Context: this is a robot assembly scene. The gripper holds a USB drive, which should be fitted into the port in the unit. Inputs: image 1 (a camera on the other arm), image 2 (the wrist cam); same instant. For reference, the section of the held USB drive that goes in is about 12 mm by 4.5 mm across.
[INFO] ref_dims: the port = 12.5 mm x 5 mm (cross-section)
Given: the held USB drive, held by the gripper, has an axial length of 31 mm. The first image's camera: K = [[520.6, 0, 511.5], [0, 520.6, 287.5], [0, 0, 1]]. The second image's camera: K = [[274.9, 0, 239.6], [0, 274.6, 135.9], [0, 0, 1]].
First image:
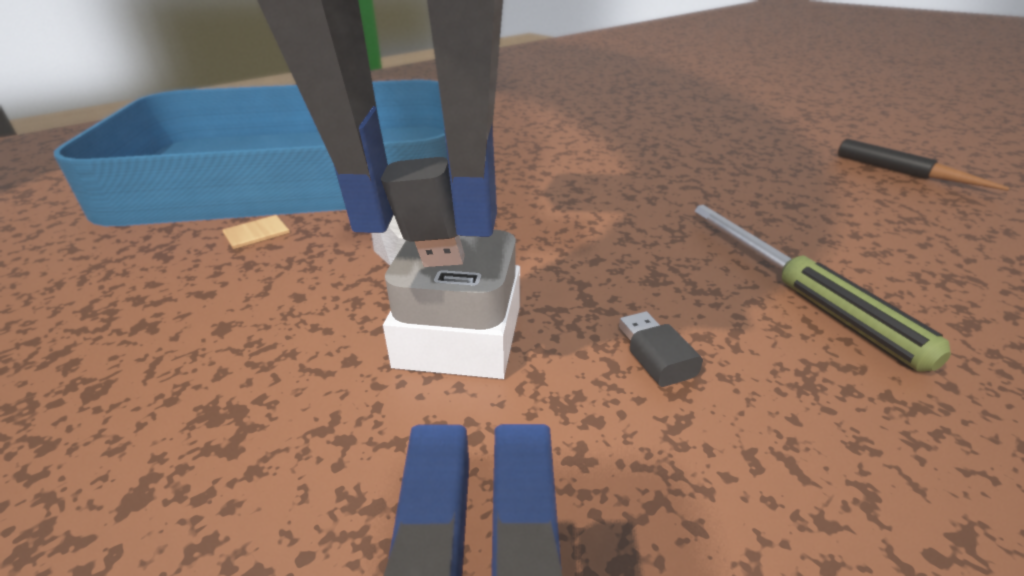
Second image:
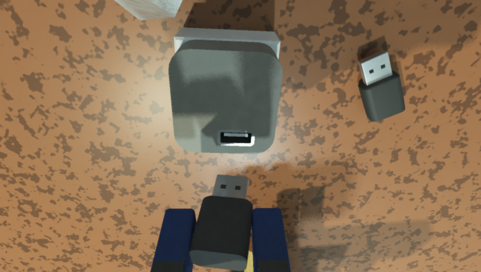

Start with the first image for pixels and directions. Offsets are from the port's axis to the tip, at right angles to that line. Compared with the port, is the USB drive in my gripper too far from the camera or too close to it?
It's too close to the camera.

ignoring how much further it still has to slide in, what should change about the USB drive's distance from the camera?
make it farther

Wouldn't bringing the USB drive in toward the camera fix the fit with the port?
No

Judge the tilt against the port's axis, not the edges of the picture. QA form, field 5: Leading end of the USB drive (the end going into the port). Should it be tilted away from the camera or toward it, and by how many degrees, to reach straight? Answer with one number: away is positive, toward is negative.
-8°

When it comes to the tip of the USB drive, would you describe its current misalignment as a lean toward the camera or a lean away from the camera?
Away

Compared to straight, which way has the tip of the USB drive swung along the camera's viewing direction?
Away from the camera

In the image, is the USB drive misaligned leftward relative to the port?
Yes

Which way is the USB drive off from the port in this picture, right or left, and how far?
Left, 4 mm

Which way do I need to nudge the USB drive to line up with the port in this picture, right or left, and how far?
Right, 4 mm

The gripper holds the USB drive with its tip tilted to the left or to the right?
The tip is tilted to the right.
